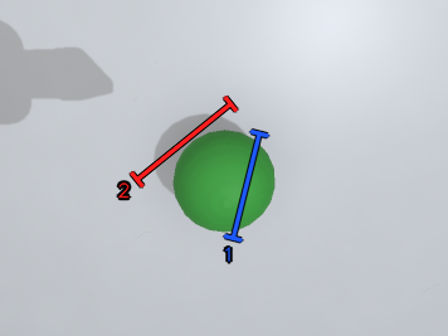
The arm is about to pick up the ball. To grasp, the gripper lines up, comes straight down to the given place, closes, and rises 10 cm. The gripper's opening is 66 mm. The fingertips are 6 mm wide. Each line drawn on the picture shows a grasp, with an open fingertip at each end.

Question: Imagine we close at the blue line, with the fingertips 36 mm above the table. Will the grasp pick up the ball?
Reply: Yes.
